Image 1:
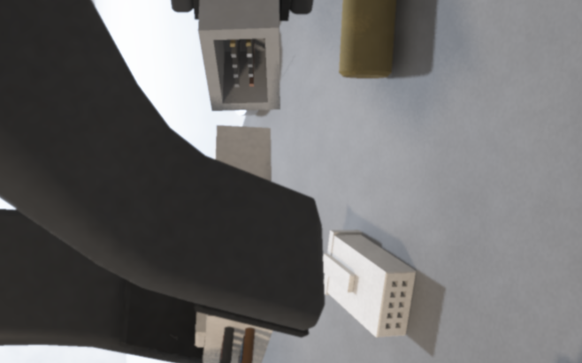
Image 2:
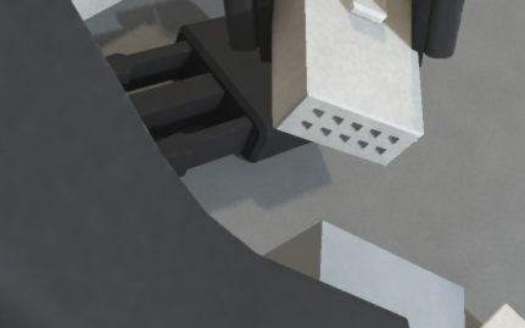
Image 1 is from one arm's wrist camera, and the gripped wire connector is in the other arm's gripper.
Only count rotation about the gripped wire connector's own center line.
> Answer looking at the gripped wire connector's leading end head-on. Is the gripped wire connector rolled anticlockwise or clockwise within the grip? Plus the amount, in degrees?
Clockwise, 32°

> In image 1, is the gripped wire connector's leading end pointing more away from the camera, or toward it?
Away
